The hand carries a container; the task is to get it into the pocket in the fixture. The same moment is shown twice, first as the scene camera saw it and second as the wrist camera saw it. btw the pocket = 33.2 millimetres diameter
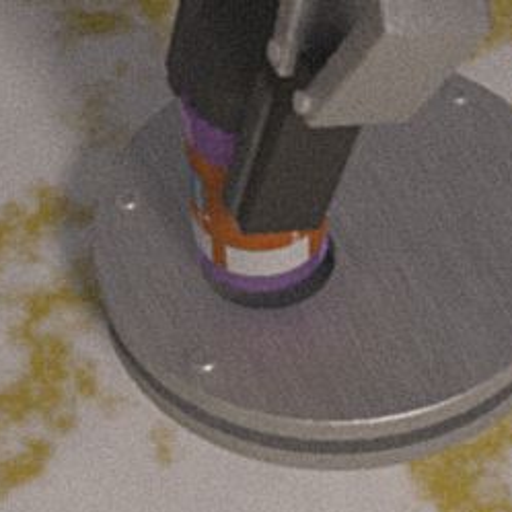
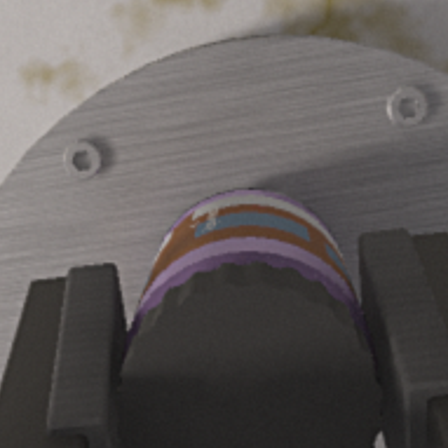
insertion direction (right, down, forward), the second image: [0.05, -0.26, 0.96]
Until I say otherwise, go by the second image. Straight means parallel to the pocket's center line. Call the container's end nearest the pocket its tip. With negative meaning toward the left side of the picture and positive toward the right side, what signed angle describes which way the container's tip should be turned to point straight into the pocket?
-2°
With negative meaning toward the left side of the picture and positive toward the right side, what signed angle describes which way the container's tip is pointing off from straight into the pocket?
+2°
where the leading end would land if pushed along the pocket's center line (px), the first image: (262, 257)
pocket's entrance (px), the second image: (248, 284)
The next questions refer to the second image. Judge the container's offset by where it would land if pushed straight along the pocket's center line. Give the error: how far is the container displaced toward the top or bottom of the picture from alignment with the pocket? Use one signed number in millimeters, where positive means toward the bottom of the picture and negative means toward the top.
-1 mm
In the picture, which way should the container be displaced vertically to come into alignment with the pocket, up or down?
Down
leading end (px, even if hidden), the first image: (261, 244)
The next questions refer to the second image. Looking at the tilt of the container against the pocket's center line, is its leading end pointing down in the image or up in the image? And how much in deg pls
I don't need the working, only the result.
0°
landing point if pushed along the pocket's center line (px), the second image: (247, 276)
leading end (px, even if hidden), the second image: (248, 282)
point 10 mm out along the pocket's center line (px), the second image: (250, 298)
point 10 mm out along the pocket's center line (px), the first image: (266, 229)
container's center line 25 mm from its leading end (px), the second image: (248, 320)
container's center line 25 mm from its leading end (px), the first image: (258, 176)
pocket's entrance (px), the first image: (267, 256)
